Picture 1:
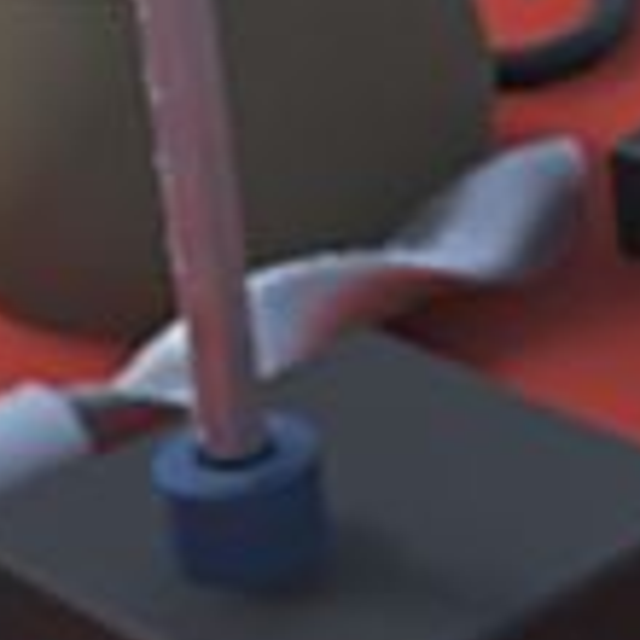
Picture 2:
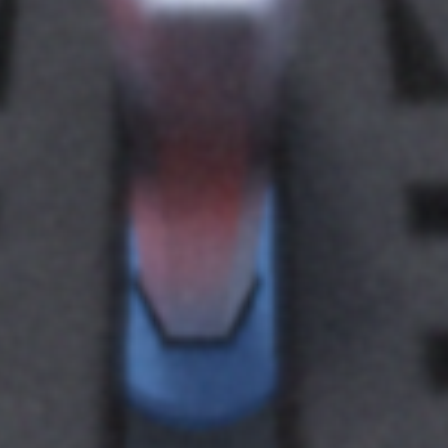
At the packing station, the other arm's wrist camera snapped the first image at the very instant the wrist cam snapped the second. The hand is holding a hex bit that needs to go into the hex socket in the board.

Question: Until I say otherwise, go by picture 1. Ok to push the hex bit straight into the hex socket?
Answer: Yes. It's lined up and straight, so slide it straight in.
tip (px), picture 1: (234, 446)
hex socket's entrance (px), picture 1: (235, 449)
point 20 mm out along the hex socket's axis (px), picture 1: (191, 143)
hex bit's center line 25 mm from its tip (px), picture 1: (182, 61)
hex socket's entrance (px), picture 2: (197, 284)
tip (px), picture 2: (197, 283)
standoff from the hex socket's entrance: 0.2 mm
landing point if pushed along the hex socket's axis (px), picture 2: (197, 284)
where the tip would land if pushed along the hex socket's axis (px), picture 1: (235, 449)
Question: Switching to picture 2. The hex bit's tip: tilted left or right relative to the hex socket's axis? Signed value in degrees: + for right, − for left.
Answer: 0
